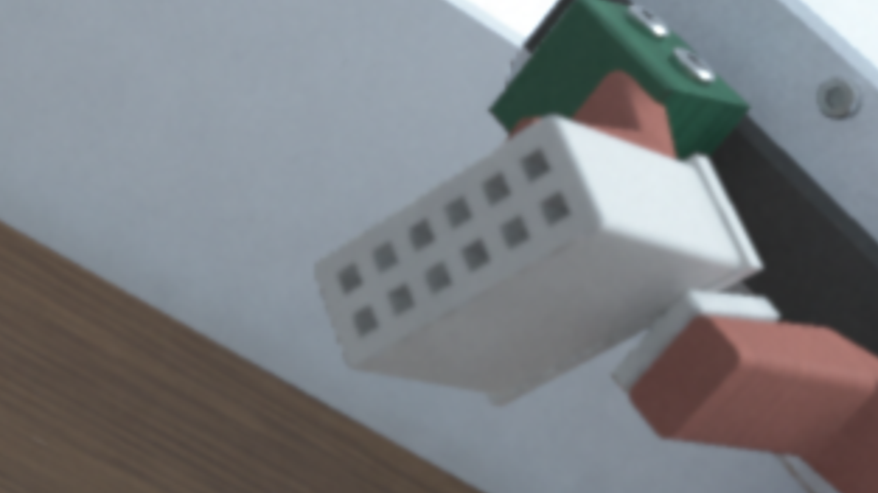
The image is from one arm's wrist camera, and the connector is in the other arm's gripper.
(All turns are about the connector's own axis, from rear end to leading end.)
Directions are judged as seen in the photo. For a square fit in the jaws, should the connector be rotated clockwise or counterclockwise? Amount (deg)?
Counterclockwise, 17°
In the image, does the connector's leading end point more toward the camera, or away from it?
Toward
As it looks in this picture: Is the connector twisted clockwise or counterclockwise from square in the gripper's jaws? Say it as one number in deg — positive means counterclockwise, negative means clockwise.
-17
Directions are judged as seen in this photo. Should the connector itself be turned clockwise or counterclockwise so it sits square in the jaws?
Counterclockwise
